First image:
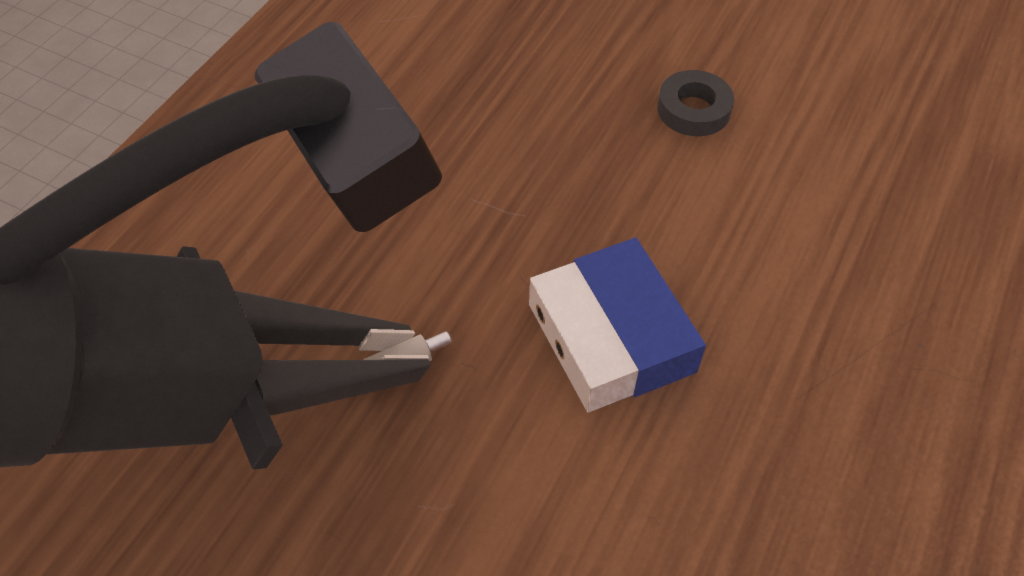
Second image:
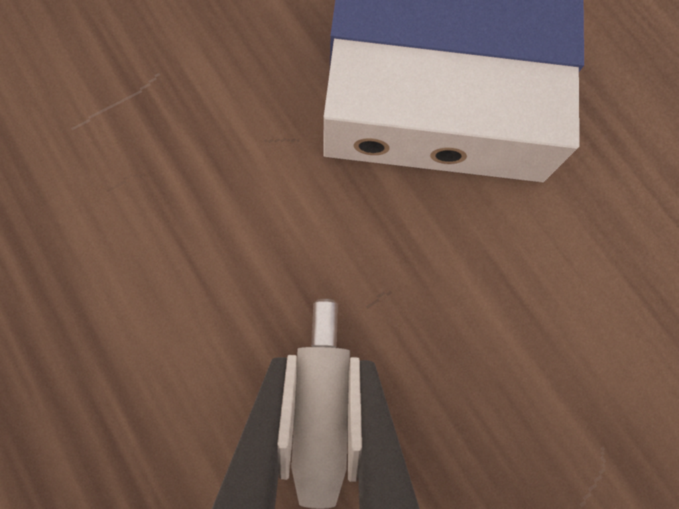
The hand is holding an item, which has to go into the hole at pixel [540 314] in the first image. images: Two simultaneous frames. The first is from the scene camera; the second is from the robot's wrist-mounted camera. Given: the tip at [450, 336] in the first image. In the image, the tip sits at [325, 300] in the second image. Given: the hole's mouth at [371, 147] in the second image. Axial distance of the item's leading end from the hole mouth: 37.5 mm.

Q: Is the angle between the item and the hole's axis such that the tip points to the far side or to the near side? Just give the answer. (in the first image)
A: far side
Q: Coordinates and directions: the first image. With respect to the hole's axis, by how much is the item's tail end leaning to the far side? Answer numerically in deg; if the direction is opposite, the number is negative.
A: -2
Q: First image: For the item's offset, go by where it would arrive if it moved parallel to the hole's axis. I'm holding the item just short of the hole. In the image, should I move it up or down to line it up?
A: down
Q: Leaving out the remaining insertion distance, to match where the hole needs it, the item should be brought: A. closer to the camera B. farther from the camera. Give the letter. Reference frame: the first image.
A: A
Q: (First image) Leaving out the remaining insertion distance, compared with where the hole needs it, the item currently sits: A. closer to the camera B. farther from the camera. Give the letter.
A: B
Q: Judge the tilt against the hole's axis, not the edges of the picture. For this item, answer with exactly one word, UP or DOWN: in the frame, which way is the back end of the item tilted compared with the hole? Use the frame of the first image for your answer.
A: DOWN
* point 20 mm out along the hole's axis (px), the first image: [495, 330]
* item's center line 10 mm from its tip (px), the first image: [427, 346]
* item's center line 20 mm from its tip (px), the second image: [322, 392]
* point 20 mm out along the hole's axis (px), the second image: [363, 226]
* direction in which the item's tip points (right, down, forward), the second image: [0.03, -0.96, 0.27]
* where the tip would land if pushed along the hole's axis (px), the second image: [344, 149]
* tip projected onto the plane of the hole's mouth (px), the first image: [533, 306]
